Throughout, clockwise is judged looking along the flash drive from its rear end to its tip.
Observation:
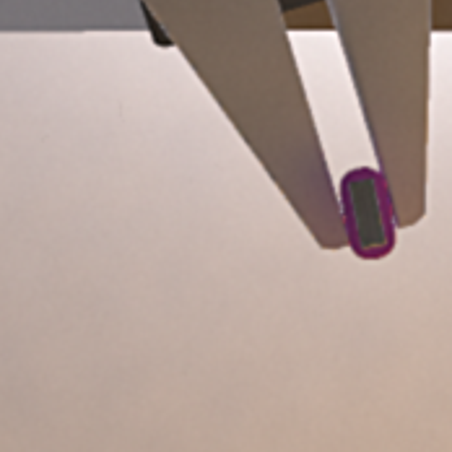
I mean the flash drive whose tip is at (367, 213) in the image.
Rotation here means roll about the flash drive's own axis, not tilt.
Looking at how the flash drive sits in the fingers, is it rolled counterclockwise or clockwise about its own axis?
counterclockwise

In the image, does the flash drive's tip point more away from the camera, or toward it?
toward
